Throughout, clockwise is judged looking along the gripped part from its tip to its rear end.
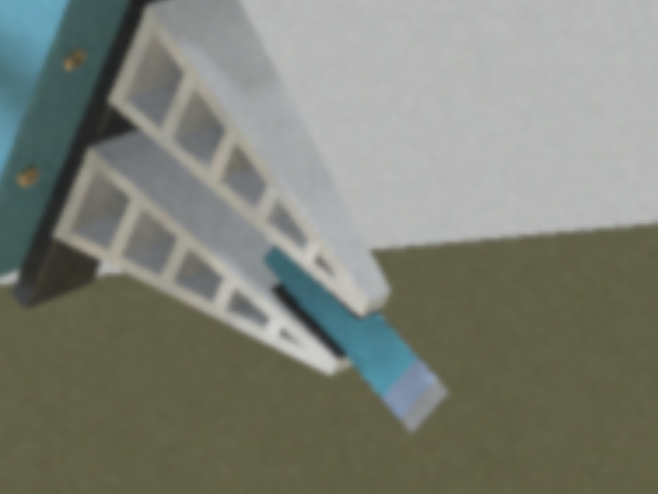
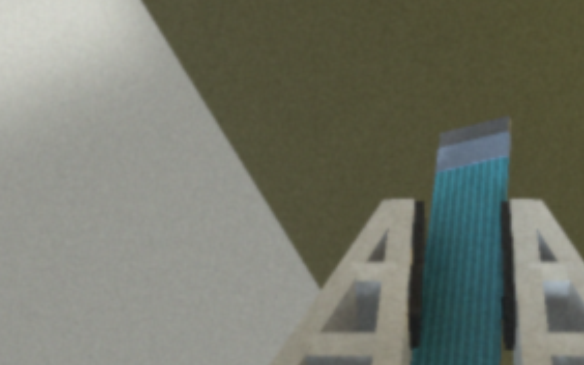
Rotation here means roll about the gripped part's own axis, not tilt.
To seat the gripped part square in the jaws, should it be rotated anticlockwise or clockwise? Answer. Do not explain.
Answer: Anticlockwise
